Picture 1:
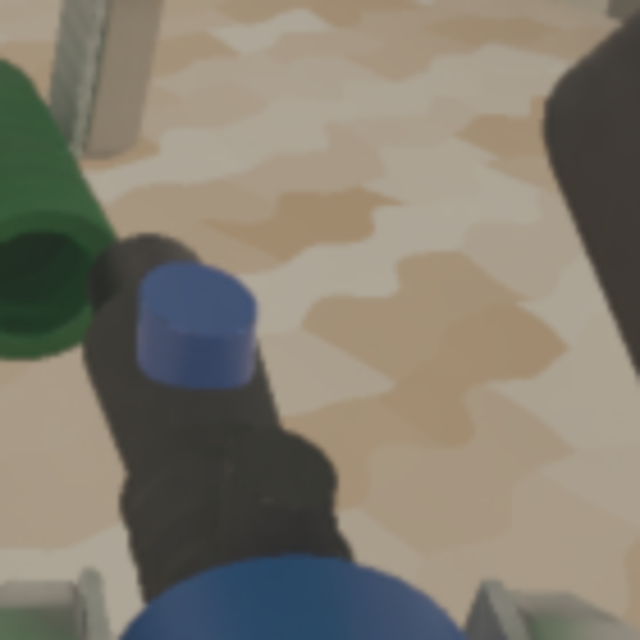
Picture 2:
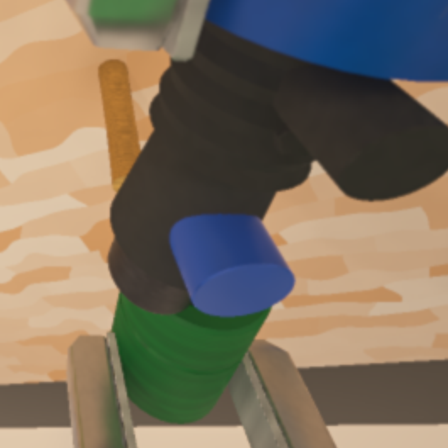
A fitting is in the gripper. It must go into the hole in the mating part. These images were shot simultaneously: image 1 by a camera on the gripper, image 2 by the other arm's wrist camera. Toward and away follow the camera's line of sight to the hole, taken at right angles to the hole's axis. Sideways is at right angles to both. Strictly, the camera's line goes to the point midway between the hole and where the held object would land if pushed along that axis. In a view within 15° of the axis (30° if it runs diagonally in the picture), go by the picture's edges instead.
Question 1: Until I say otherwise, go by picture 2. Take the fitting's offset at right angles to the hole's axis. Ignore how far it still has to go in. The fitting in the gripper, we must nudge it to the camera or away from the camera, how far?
Away from the camera, 6.3 mm.
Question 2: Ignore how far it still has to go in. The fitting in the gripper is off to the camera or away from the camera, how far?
To the camera, 6.3 mm.
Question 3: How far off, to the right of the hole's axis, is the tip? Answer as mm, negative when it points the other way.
-4.0
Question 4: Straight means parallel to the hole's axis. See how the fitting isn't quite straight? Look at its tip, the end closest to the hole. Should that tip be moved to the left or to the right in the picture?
Right
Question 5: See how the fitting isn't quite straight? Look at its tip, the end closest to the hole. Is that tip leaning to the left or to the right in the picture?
Left
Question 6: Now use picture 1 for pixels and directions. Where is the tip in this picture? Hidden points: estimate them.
(145, 280)
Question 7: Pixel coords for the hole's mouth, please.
(35, 287)
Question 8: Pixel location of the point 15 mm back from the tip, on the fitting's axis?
(200, 443)
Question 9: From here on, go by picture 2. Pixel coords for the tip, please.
(149, 272)
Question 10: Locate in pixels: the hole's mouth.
(198, 264)
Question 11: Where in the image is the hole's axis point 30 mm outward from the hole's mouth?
(289, 21)
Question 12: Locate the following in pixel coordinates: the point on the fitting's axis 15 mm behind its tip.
(205, 169)
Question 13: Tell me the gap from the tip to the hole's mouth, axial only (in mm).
3.9 mm
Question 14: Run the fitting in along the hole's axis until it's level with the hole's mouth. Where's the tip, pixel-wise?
(143, 293)
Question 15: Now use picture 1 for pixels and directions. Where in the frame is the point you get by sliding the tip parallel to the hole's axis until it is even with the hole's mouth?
(126, 246)
